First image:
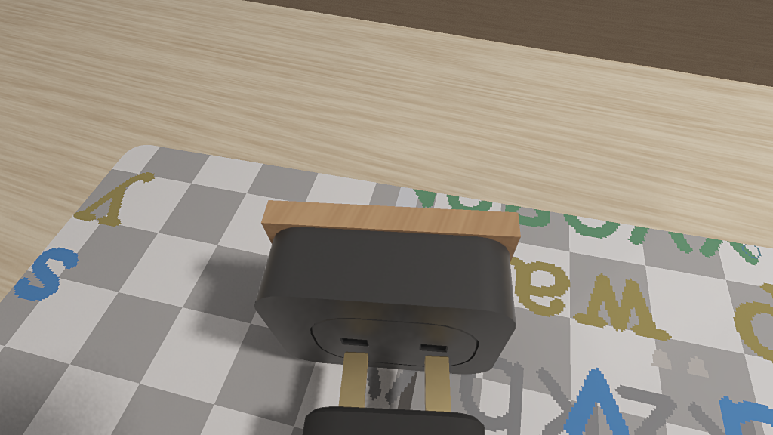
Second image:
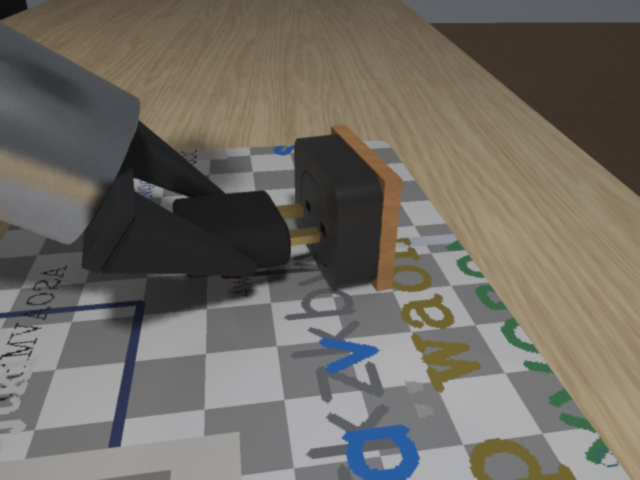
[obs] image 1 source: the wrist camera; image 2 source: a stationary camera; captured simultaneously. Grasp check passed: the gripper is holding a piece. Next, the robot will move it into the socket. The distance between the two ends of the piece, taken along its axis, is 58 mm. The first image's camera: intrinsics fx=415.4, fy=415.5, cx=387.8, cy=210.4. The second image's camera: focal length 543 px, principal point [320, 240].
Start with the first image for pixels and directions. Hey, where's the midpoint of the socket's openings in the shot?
[393, 345]
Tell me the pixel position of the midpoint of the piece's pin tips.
[396, 355]
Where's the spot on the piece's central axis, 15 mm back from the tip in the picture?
[394, 414]
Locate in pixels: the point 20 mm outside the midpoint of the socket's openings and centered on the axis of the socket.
[387, 425]
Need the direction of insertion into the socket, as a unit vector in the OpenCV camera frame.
[0.09, -0.81, 0.58]
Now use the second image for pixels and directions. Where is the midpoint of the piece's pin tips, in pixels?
[310, 221]
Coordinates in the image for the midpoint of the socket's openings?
[315, 217]
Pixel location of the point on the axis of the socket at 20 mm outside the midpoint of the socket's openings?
[272, 224]
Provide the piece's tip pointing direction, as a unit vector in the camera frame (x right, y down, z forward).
[0.93, -0.12, 0.34]
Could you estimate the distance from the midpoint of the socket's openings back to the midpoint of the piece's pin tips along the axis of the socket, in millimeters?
3 mm
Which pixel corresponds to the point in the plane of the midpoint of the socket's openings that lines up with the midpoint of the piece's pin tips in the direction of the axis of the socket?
[315, 220]
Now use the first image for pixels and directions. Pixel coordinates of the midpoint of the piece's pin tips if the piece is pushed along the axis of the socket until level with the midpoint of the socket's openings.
[397, 346]
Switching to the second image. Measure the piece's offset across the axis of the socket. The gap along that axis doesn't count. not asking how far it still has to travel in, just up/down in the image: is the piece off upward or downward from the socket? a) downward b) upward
a
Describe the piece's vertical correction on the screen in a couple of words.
Move it up
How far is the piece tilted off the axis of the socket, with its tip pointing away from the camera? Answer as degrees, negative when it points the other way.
4
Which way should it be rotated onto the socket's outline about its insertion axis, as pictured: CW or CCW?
CCW
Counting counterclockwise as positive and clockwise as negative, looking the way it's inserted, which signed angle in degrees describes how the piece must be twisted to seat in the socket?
2°
